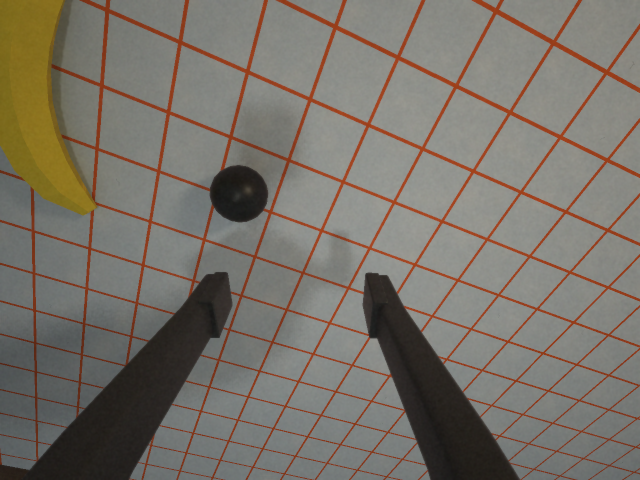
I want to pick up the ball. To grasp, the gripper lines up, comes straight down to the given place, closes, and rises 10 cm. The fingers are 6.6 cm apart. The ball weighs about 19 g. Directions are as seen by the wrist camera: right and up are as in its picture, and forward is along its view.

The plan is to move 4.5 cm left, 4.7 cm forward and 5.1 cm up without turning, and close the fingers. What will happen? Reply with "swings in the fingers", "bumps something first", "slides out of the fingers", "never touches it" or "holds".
slides out of the fingers

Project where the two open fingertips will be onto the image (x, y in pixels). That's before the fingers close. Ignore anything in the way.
(183, 199) and (284, 200)

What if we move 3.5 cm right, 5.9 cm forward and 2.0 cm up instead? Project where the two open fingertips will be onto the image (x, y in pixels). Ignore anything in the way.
(307, 247) and (402, 247)

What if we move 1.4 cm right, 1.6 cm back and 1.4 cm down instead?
(251, 326) and (400, 327)

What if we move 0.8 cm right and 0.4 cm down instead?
(246, 296) and (379, 296)

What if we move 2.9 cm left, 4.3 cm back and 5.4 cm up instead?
(111, 157) and (298, 158)

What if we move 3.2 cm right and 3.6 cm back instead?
(287, 305) and (462, 305)

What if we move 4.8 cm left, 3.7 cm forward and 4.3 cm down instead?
(170, 349) and (277, 350)
